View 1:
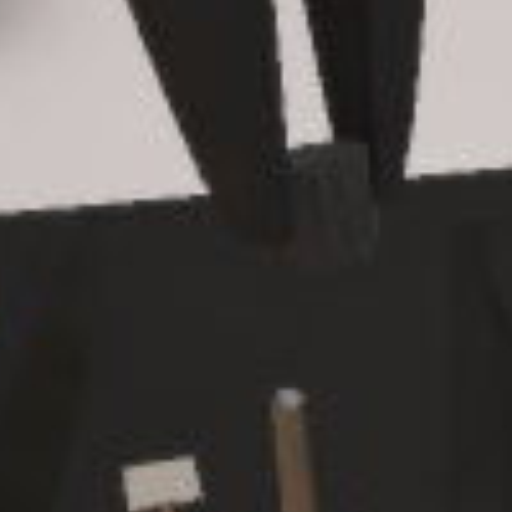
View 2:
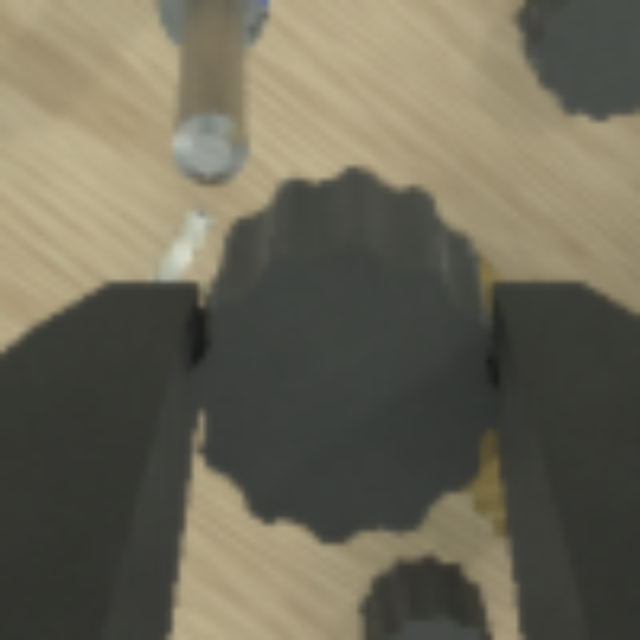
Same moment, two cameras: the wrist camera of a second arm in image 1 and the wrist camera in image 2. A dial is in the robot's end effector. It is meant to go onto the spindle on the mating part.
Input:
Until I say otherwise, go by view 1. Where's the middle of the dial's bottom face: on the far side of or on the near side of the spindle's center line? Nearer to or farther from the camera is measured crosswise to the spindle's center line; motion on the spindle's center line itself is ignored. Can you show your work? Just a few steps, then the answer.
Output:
View 1: leading end at (327, 252), spindle at (287, 393)
View 2: leading end at (346, 301), spindle at (210, 154)
Let g be the gap along the axis, d the offset away from view 1's camera, and s the offset to the right in view 1
s ≈ 11.8 mm
In view 1 it looks 28.9 mm out along the axis: 0.92 g + 0.39 d - 0.01 s = 28.9
In view 2 it looks 12.5 mm out along the axis: 0.31 g - 0.76 d + 0.57 s = 12.5
Solving: g = 29.6 mm, d = 4.5 mm
Final answer: far side

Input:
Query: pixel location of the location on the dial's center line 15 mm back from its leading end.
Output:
(314, 186)

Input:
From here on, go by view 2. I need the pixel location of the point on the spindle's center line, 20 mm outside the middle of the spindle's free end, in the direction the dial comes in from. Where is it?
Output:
(208, 223)

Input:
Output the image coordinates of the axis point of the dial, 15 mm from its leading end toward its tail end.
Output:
(345, 364)

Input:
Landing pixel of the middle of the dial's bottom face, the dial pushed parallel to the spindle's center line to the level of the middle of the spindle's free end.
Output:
(328, 188)

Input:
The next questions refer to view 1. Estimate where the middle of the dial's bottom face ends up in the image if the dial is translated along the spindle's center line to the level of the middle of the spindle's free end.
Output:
(339, 379)

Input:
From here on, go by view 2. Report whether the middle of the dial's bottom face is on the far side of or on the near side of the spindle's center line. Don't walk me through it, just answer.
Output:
far side
